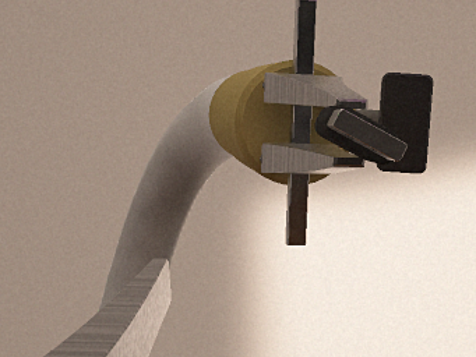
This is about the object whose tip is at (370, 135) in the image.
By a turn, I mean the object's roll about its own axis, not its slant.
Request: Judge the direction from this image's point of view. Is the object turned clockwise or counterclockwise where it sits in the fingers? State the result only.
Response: Clockwise
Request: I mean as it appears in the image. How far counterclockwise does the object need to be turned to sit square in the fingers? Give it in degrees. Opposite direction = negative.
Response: 26
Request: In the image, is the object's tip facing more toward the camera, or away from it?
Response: Toward
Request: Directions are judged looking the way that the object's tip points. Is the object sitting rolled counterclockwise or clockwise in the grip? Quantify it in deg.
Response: Counterclockwise, 26°
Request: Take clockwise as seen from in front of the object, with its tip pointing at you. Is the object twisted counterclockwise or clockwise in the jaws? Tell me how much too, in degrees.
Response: Clockwise, 26°
